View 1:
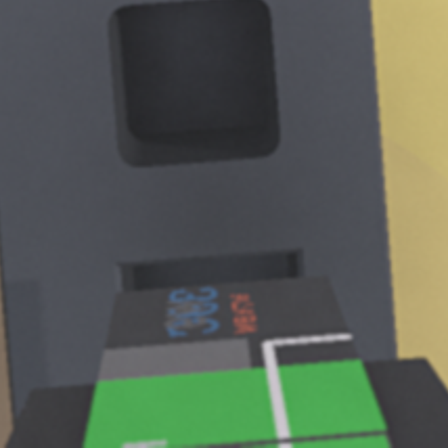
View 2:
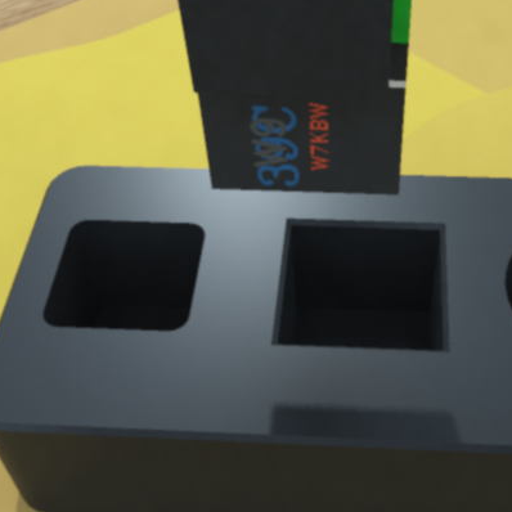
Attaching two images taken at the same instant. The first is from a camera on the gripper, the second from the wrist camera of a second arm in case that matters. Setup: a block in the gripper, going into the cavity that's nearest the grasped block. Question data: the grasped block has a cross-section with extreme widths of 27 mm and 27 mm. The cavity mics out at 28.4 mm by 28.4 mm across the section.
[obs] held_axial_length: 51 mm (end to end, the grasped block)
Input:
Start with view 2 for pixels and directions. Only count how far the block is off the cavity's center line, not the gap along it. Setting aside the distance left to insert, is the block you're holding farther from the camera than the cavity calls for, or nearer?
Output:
Farther
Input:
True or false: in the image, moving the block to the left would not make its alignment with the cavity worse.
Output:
False
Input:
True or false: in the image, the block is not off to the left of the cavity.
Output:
False
